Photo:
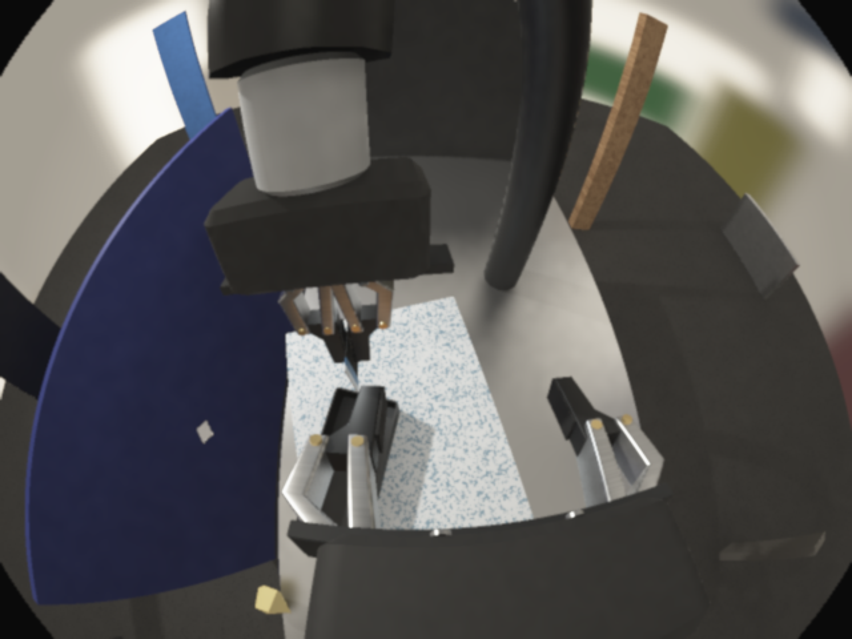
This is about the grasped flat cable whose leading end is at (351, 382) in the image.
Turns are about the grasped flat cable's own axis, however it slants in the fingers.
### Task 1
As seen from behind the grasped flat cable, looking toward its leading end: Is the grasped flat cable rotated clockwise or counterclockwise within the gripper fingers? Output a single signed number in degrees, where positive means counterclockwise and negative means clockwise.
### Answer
-9

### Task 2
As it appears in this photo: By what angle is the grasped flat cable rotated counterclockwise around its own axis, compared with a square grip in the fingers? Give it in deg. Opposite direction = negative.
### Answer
9

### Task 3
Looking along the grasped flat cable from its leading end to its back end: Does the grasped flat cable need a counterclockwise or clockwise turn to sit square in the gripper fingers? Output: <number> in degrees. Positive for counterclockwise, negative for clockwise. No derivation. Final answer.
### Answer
-9

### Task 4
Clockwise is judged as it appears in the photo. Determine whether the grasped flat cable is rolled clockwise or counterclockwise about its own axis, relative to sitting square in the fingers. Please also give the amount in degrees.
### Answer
9° counterclockwise
